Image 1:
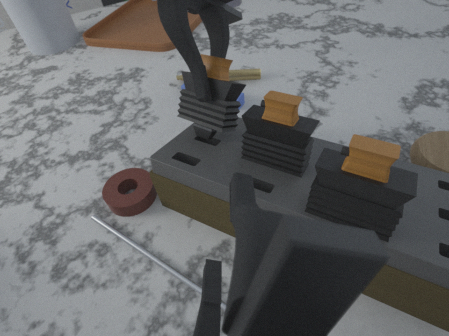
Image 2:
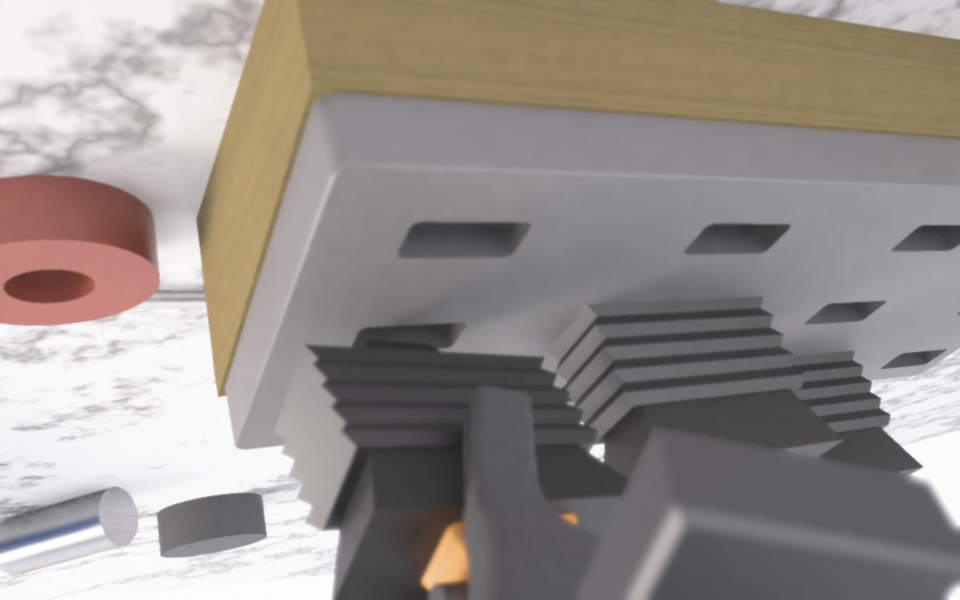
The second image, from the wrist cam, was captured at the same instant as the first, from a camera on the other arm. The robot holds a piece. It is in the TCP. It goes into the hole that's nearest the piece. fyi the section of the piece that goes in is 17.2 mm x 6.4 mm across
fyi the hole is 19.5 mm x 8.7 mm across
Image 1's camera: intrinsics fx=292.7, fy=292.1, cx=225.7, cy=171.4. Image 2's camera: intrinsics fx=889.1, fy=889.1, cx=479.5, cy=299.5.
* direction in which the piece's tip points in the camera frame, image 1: [-0.18, 0.92, 0.35]
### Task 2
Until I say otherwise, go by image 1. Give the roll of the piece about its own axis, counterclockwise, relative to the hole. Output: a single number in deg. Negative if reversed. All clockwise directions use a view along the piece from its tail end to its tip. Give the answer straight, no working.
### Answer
-8
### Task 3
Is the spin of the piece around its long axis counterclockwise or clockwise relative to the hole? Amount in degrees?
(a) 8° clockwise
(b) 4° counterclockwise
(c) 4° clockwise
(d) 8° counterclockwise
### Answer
a
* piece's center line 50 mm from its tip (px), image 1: (215, 66)
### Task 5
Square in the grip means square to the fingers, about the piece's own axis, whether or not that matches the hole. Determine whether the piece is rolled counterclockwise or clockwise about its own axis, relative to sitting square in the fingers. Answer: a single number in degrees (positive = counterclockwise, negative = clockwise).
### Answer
-8
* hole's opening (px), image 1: (207, 139)
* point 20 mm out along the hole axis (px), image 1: (206, 115)
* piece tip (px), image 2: (394, 351)
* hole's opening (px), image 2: (408, 338)
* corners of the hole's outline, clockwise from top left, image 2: (360, 327), (468, 321), (451, 348), (346, 355)
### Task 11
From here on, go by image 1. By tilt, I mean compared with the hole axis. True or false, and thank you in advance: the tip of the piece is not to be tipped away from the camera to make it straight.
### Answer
False
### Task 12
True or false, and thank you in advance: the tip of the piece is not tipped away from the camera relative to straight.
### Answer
True
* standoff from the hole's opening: 1.9 mm
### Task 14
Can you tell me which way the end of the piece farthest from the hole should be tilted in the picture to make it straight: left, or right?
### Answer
Left
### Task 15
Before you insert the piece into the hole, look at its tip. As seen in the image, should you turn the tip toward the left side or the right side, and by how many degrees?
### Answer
The right side, 12 degrees
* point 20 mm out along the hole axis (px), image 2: (439, 445)
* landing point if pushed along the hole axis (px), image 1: (203, 139)
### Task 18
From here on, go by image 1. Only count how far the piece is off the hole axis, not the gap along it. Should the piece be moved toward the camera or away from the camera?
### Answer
toward the camera
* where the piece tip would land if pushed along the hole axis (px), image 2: (391, 342)
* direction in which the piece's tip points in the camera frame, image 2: [-0.40, -0.58, 0.71]
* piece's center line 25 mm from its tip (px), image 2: (450, 456)
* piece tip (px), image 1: (203, 137)
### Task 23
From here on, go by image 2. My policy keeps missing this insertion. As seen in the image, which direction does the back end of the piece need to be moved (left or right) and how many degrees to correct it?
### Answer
Left, 9 degrees
